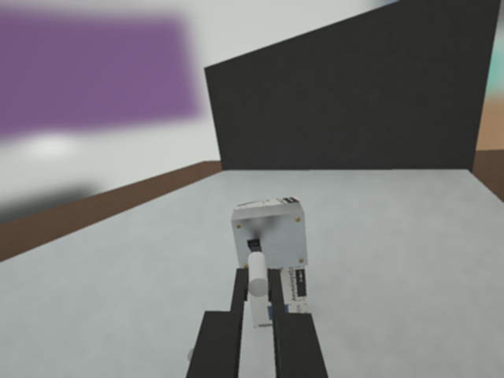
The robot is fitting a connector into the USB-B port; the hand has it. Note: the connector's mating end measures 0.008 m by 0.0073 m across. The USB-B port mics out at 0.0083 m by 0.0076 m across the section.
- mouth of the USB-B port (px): (254, 244)
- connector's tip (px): (256, 250)
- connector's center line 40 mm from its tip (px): (258, 286)
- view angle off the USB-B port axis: 32°
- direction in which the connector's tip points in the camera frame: [-0.02, -0.26, 0.96]
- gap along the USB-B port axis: 7.8 mm
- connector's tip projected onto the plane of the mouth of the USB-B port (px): (256, 244)
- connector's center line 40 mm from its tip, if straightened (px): (255, 288)

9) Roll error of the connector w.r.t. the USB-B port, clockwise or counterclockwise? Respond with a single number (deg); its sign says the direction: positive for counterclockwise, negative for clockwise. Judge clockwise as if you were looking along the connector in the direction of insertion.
-8

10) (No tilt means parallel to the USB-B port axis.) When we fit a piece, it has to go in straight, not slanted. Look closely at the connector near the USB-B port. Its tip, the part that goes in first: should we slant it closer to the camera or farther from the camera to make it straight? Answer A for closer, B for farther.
A

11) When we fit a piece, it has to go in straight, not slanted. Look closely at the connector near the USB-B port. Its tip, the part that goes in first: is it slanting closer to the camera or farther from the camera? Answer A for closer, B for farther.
B

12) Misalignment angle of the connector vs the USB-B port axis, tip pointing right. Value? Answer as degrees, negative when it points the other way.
-3

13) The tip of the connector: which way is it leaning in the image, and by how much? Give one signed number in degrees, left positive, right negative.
3°
